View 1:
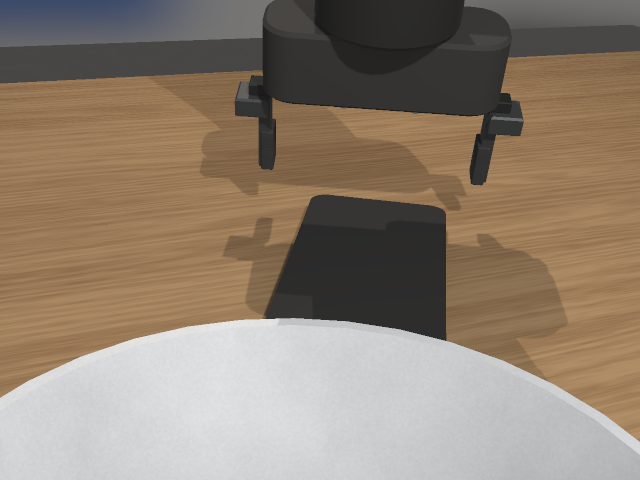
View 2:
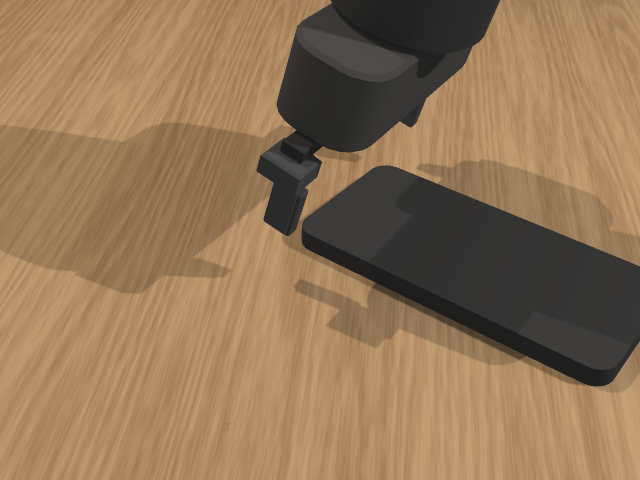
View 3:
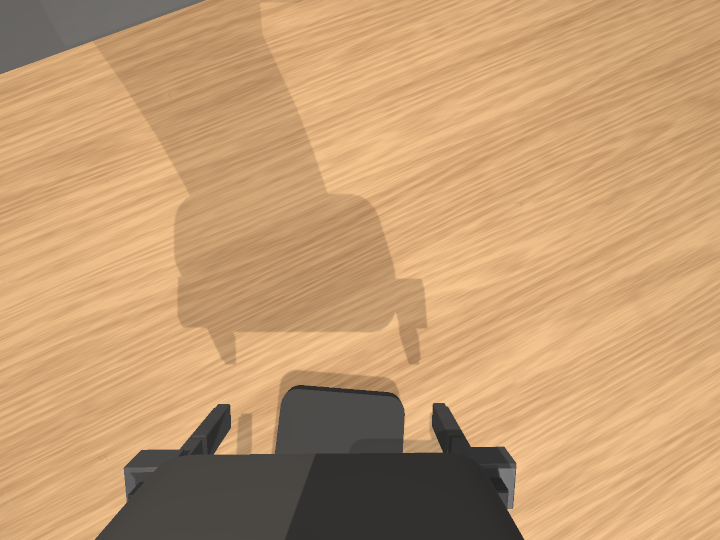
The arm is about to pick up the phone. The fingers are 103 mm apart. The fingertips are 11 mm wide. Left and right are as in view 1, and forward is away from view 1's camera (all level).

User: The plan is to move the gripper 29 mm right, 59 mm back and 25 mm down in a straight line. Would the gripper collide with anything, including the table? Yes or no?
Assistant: Yes
